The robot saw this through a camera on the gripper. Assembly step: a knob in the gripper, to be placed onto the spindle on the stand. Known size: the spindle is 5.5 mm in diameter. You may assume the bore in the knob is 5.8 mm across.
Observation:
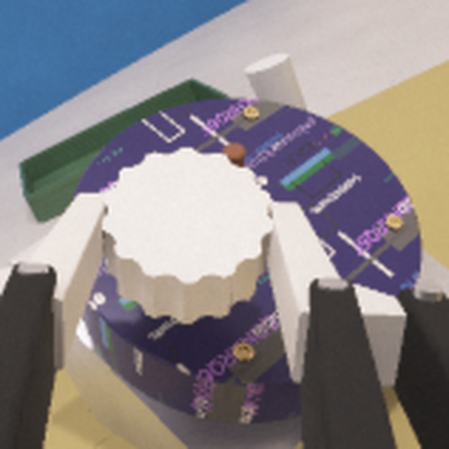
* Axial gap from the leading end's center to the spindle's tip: 0.003 m
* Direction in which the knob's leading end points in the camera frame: [-0.03, 0.59, 0.80]
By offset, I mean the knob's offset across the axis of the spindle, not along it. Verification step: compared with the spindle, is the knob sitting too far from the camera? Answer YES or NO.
NO
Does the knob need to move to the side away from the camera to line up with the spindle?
Yes
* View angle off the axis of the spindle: 43.4 degrees
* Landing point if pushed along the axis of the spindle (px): (185, 260)
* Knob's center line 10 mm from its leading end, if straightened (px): (187, 226)
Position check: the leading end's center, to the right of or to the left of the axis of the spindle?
Left
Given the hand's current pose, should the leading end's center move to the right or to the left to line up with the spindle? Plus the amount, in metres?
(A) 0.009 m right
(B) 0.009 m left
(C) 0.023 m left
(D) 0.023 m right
A
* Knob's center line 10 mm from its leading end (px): (187, 225)
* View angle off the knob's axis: 36.2 degrees
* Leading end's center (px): (185, 254)
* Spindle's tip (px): (234, 149)
